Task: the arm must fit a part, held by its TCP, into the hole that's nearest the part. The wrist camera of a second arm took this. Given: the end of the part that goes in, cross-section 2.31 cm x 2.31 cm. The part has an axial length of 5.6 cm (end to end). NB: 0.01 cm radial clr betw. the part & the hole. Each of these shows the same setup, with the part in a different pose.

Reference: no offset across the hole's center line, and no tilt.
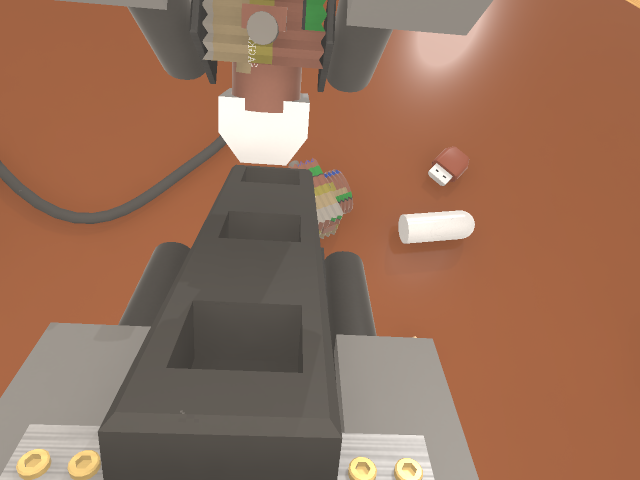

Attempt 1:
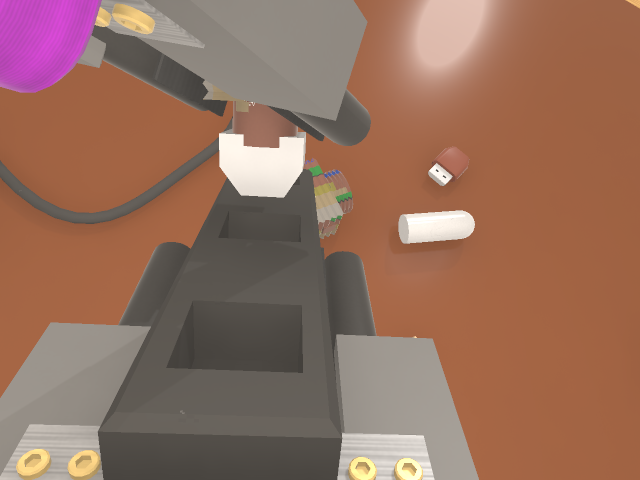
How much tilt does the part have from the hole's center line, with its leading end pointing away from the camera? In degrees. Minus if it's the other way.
-6
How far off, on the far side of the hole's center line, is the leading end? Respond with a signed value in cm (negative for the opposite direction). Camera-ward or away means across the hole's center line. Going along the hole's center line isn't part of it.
+0.40
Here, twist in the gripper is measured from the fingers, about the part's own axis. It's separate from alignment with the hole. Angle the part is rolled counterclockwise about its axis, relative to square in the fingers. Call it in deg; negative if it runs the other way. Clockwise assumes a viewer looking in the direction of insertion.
+29
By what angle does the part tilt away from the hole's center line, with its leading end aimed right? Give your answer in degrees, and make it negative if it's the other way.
+1

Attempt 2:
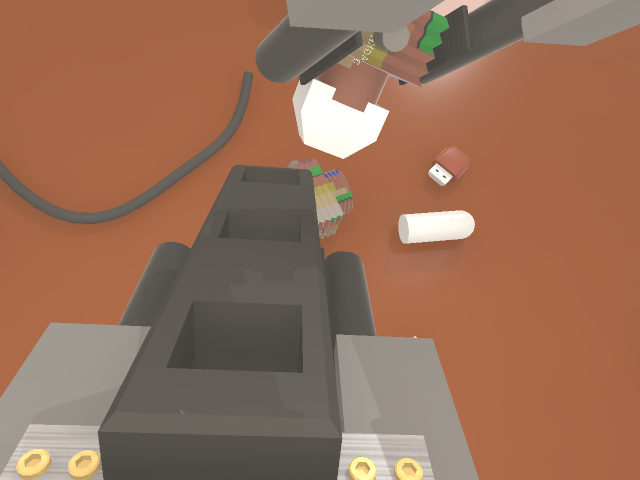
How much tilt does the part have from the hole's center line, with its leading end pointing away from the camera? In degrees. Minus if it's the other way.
-1
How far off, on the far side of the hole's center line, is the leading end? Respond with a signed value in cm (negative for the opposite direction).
+0.84
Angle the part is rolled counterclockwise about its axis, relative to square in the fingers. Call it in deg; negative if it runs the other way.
-22
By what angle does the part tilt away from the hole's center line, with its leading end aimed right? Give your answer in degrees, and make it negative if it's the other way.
-18

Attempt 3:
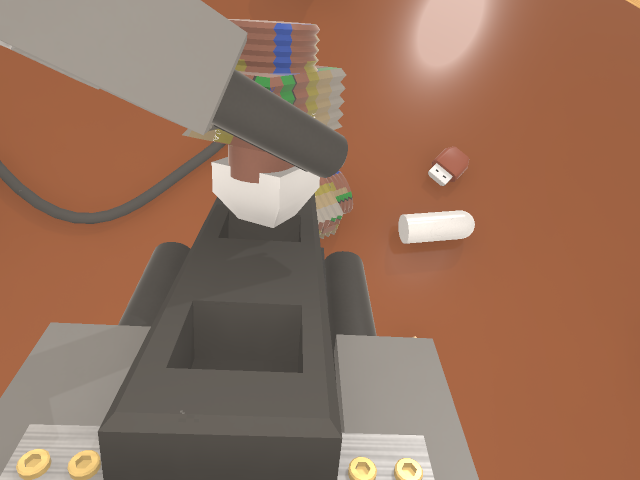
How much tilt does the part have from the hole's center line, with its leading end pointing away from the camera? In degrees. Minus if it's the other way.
+2
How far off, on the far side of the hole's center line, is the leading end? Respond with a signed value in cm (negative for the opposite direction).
+0.34
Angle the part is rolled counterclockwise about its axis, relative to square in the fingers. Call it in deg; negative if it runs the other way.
+24
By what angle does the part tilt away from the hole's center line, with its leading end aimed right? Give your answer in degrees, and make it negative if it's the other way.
+1

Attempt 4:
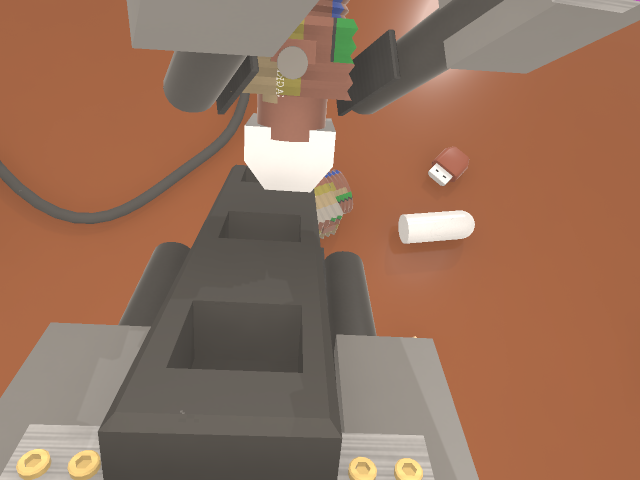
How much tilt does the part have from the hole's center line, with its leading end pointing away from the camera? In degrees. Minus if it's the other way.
0
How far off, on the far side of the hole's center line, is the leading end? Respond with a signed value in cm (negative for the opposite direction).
-0.37
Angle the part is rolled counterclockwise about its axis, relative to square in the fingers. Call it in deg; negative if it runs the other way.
-24
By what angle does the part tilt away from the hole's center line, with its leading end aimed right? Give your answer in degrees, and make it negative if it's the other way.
0
